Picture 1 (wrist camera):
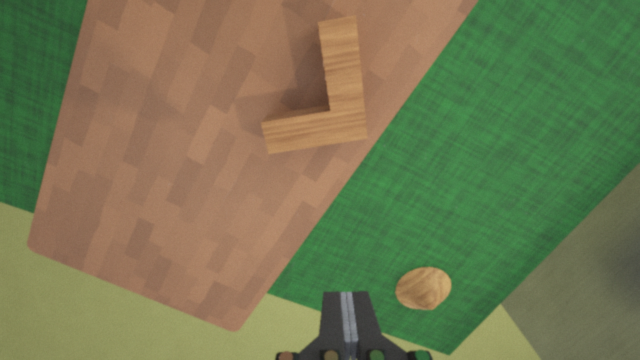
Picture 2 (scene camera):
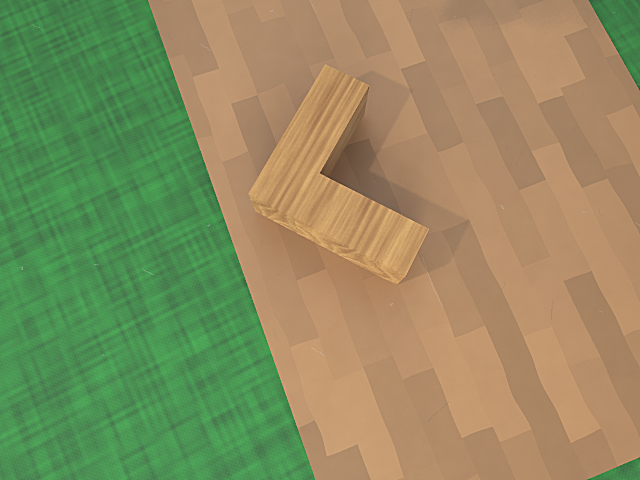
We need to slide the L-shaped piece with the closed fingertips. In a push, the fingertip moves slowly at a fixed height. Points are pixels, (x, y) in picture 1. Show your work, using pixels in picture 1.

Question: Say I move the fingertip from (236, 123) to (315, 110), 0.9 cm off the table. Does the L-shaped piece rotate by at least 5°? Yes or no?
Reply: Center of mass: (325, 101)
Looking along the push, its line passes 0.6 cm right of the center of mass.
Pushing on the right turns it counterclockwise.
Answer: Yes
